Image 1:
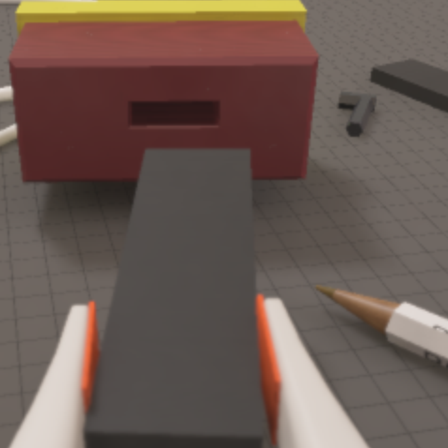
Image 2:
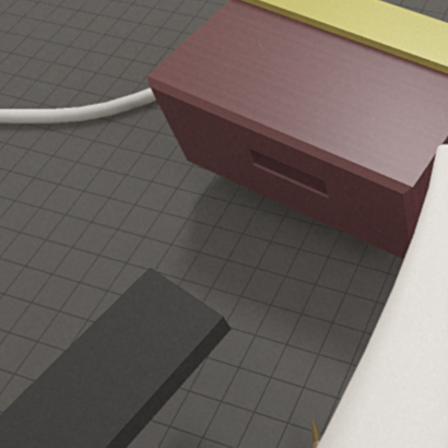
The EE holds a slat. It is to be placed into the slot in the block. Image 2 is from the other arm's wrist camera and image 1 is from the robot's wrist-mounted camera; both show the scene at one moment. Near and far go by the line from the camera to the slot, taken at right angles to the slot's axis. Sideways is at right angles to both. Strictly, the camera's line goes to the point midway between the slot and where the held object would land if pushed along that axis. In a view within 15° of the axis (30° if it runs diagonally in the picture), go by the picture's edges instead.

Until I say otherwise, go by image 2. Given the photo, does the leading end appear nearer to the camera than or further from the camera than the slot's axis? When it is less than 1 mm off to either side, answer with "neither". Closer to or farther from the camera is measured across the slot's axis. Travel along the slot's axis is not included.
nearer

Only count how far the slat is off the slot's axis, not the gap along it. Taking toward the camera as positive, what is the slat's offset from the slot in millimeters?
6 mm

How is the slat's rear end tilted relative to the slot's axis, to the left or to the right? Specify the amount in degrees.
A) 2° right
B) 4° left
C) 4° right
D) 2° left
B

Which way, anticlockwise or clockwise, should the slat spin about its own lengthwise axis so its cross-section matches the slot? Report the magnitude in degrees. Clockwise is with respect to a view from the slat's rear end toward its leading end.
clockwise, 1°

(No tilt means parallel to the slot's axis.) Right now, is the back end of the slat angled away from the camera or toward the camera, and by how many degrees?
Away from the camera, 3 degrees

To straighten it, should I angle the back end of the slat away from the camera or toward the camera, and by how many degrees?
Toward the camera, 3 degrees
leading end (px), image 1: (197, 161)
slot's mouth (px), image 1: (174, 114)
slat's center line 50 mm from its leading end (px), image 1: (187, 273)
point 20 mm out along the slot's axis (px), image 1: (176, 141)
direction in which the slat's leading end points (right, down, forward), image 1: [0.07, -0.57, 0.82]
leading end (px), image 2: (190, 297)
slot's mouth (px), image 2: (287, 172)
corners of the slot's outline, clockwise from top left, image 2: (247, 148), (322, 181), (327, 196), (253, 164)
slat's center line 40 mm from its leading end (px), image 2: (49, 446)
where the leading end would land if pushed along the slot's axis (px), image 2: (296, 168)
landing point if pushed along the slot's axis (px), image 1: (188, 99)

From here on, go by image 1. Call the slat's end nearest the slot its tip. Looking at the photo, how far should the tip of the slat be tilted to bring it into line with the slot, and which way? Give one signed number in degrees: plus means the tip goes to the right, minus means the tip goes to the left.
-5°

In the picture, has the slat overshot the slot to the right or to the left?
It has overshot to the right.

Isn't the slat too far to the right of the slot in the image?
Yes
